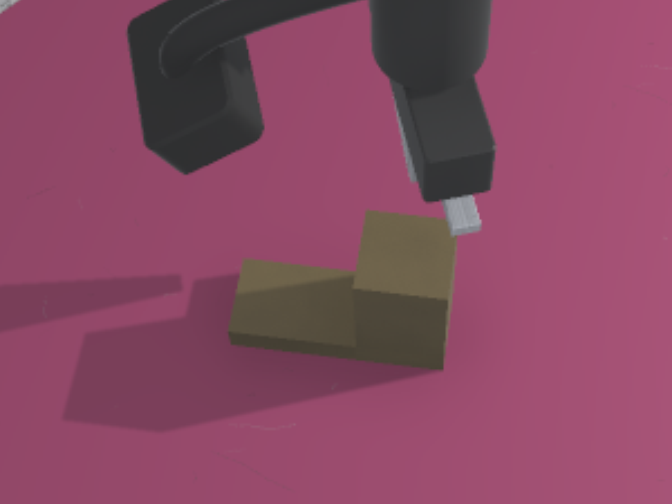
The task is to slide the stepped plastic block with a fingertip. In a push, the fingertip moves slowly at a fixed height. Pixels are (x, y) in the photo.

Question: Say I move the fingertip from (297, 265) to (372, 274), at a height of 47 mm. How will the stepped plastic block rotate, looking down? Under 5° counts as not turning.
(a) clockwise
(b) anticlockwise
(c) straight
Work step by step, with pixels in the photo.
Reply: In the photo, it goes mostly right.
The center of mass is at (381, 296). Projected to the push's height, it's at (380, 276).
The push's line passes through the center of mass.
Pushing right, through the center of mass, slides it with almost no turn.
Answer: c
